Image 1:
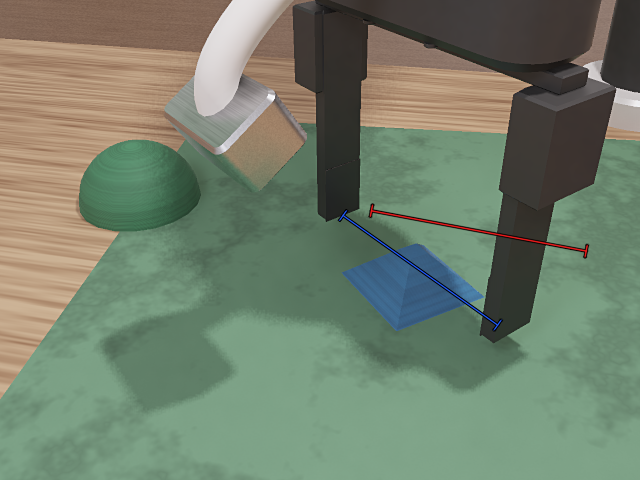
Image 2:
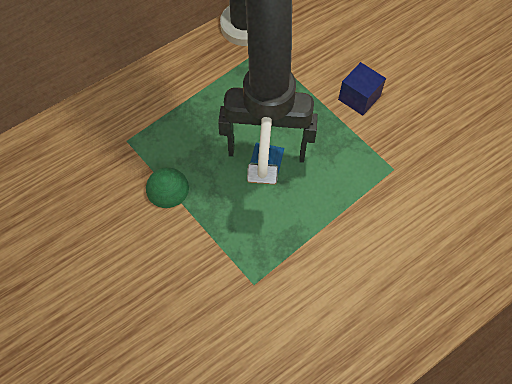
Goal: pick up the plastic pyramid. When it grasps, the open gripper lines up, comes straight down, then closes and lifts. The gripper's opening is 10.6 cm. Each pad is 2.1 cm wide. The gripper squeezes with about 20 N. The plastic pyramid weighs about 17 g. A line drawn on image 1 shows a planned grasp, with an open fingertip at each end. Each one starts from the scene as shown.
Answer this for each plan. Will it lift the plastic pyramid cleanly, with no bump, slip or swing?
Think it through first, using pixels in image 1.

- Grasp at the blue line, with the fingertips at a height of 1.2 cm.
Open fingertips: [343, 215] and [497, 325]
Way in: clear.
The fingers overlap it by 0.8 cm from their tips.
They meet a corner or a slope.
That's too steep for friction to hold.
Answer: No.

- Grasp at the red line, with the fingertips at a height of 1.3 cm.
Open fingertips: [371, 210] and [586, 251]
Way in: clear.
Between the pads: nothing. They close 0.8 cm short of it.
Answer: No.
